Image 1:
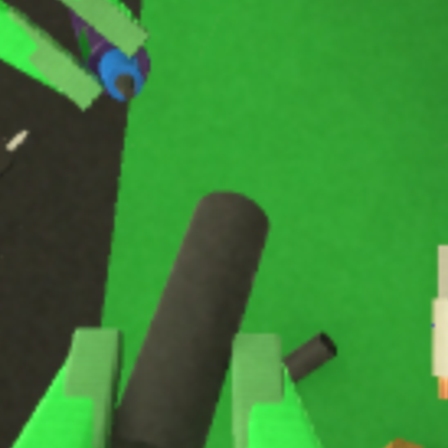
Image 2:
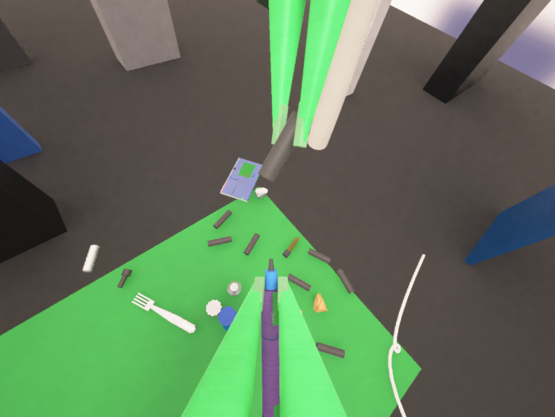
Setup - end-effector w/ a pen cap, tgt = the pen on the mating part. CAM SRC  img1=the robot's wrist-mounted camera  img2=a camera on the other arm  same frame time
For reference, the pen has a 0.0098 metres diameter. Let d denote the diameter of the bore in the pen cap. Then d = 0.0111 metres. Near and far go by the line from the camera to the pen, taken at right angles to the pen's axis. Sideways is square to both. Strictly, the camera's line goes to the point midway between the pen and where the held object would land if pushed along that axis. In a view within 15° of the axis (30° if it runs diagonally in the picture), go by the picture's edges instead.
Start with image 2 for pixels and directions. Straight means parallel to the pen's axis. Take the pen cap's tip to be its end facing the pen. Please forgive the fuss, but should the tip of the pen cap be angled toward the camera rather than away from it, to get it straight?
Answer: Yes

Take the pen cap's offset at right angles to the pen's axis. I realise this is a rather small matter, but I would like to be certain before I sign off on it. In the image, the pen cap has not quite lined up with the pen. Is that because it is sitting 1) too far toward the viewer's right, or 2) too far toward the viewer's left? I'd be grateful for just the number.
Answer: 2

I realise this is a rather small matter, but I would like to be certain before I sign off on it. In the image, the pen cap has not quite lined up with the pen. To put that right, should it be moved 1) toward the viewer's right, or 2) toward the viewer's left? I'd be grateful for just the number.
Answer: 1

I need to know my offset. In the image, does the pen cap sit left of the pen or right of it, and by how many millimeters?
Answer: Left of it, 3.5 mm

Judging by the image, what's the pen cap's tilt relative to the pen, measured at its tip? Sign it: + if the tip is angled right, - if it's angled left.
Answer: -31°

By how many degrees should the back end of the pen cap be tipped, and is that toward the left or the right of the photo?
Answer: 31°, toward the left.

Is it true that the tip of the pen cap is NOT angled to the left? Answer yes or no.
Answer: no

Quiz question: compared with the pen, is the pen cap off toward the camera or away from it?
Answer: Away from it

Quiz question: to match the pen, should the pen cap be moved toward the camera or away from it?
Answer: Toward it

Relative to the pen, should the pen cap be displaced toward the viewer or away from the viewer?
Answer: Toward the viewer
